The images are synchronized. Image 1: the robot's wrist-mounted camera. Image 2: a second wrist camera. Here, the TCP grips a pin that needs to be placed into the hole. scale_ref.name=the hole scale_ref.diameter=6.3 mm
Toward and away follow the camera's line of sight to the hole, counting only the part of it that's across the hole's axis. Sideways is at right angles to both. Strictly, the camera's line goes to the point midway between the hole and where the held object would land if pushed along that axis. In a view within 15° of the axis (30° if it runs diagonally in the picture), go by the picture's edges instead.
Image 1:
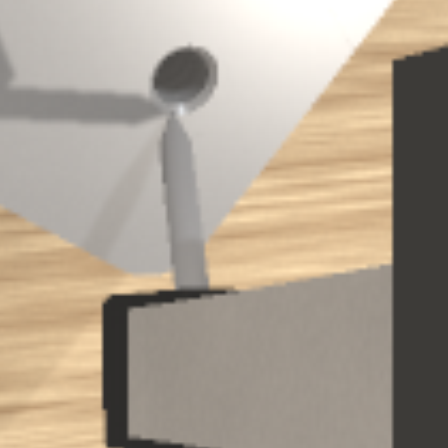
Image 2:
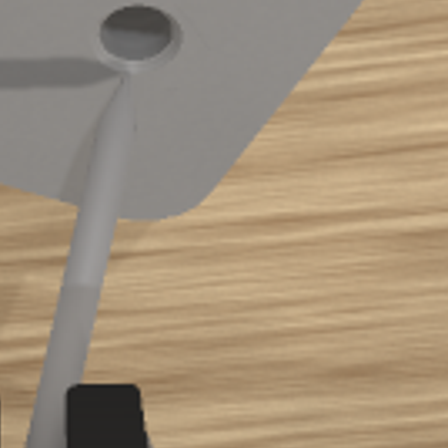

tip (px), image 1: (171, 112)
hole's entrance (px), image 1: (184, 80)
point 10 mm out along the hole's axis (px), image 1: (221, 123)
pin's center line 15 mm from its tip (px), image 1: (183, 211)
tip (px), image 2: (128, 73)
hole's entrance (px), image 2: (136, 39)
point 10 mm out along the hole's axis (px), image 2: (141, 127)
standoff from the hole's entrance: 0 mm
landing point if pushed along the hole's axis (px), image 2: (128, 71)
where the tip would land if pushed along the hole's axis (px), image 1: (170, 111)
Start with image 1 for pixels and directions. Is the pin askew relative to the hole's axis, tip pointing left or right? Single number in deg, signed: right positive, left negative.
21
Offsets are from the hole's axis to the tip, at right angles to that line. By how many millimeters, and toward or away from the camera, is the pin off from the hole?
2 mm away from the camera.
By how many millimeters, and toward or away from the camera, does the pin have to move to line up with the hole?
2 mm toward the camera.
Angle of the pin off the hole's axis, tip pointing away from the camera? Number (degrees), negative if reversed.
0
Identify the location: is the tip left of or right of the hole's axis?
left
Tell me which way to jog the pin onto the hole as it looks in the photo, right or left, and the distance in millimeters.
Right, 3 millimeters
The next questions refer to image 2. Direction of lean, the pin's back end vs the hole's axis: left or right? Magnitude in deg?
14° left
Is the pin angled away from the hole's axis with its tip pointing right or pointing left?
right
